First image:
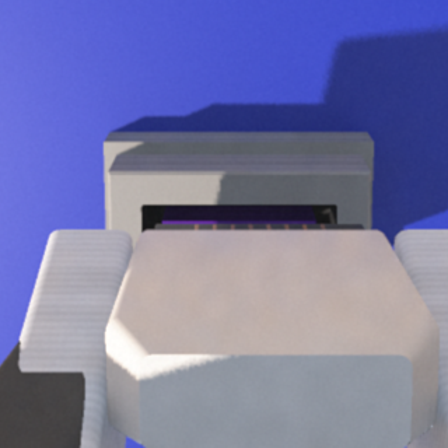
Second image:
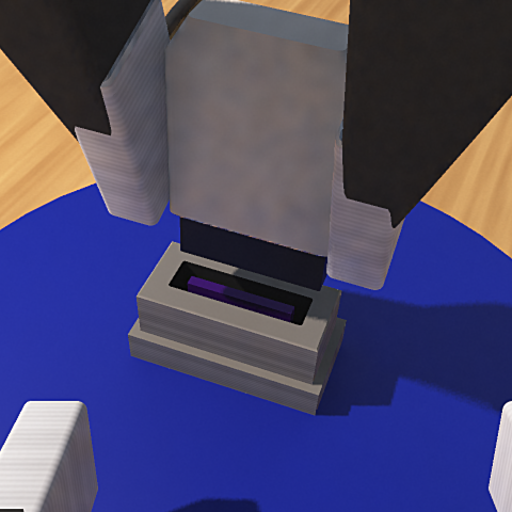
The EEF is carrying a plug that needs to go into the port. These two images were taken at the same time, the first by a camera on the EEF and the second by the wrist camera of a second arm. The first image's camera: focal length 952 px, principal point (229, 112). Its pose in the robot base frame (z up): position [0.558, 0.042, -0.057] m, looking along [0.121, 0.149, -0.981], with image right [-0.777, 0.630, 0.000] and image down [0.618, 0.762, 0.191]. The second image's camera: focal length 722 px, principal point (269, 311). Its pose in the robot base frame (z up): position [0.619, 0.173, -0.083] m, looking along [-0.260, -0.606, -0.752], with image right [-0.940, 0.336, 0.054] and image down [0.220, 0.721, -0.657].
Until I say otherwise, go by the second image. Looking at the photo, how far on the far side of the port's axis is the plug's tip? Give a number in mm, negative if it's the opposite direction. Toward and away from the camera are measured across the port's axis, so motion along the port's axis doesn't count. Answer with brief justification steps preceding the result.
The second image: tip at (255, 259), port at (240, 292)
The first image: tip at (259, 250), port at (239, 229)
Let g be the gap along the axis, d the offset away from the second image's camera, and s the offset to the right in the second image
s ≈ 2.6 mm
In the second image it looks 6.4 mm out along the axis: 0.68 g + 0.74 d - 0.01 s = 6.4
In the first image it looks 2.8 mm out along the axis: 0.31 g - 0.91 d - 0.27 s = 2.8
Solving: g = 9.9 mm, d = -0.5 mm
Answer: -0.5
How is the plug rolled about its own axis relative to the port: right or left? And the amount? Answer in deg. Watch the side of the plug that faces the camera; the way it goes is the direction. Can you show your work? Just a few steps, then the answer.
Across its tip, its midline runs from (187, 240) to (325, 280)
Matched to the port, that would run from (187, 240) to (325, 280)
So it's rolled about 0°
Answer: 0°
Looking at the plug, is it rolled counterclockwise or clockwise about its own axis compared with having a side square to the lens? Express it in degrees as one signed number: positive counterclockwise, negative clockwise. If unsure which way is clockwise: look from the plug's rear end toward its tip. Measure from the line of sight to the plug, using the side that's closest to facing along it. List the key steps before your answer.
Across its tip, its midline runs from (187, 240) to (325, 280)
Square to the camera, that would run from (182, 254) to (327, 265)
So it's rolled about 17° clockwise
Answer: -17
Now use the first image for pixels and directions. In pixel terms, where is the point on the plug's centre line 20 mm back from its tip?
(264, 298)
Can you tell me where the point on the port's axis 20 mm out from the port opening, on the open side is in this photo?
(240, 278)
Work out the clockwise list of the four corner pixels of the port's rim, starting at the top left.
(140, 204), (337, 204), (336, 255), (141, 255)
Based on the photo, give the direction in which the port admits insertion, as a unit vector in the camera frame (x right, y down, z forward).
[0.00, -0.19, 0.98]
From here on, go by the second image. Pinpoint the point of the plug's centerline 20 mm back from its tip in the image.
(261, 175)
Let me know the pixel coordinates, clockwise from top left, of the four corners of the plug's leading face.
(195, 229), (330, 267), (319, 292), (180, 251)
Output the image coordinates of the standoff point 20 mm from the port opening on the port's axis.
(243, 219)
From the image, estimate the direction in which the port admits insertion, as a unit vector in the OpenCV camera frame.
[-0.05, 0.66, 0.75]
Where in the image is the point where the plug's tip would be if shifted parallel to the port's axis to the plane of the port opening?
(253, 294)
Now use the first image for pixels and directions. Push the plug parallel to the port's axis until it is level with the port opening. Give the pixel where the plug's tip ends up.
(257, 227)
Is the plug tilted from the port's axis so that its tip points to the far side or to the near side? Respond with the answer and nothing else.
Far side
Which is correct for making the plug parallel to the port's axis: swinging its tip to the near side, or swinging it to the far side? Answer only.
Near side
